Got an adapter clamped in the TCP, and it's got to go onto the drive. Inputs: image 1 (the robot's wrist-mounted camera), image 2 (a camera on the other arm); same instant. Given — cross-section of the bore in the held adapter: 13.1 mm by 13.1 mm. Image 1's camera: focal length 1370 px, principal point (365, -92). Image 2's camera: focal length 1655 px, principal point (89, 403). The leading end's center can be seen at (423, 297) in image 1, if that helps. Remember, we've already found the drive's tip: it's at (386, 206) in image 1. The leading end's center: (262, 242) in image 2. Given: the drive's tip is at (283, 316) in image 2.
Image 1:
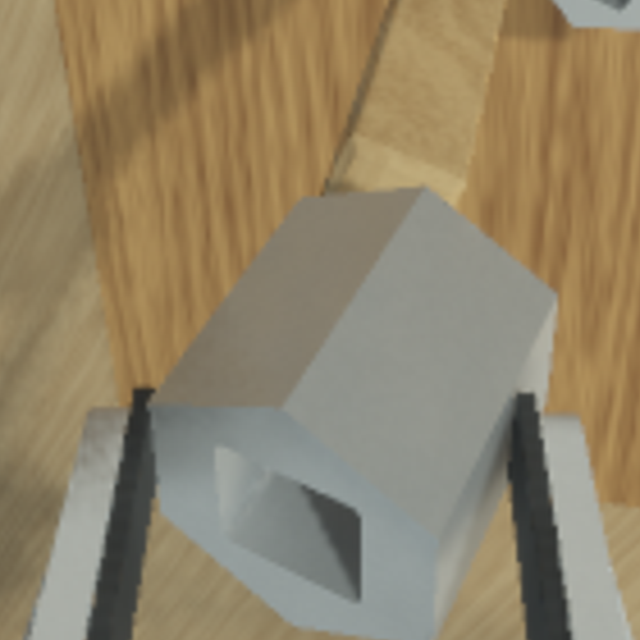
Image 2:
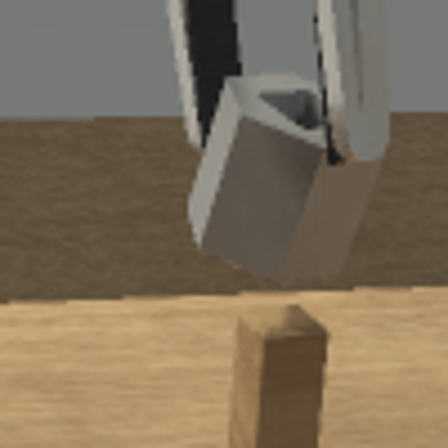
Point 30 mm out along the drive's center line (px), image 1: (316, 448)
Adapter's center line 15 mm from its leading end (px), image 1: (350, 421)
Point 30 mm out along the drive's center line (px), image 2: (297, 149)
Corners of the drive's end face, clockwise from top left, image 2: (243, 308), (298, 304), (323, 325), (267, 329)
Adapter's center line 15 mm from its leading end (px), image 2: (287, 166)
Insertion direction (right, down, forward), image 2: [-0.03, 0.92, 0.40]
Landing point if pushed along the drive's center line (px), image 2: (257, 307)
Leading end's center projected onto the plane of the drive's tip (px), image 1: (444, 209)
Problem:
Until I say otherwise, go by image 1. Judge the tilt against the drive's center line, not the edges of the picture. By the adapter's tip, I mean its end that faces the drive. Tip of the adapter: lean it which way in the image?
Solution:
Left
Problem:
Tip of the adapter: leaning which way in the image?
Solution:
Right
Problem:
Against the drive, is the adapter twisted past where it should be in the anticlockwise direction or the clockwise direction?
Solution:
anticlockwise
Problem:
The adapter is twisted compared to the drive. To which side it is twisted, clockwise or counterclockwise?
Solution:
Counterclockwise
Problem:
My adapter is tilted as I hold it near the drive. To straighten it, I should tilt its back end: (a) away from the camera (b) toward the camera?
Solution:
b
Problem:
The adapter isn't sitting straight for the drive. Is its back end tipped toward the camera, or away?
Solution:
Away
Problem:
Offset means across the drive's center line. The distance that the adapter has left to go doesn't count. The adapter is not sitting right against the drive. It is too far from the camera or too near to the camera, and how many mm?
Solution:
Too near to the camera, by 1.7 mm.
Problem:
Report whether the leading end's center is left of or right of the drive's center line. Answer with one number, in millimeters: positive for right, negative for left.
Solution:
+5.8
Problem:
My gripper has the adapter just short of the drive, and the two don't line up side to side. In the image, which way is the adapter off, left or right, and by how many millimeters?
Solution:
Right, 5.8 mm
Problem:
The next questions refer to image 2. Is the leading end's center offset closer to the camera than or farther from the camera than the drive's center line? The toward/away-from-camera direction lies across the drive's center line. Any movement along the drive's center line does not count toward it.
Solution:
Farther
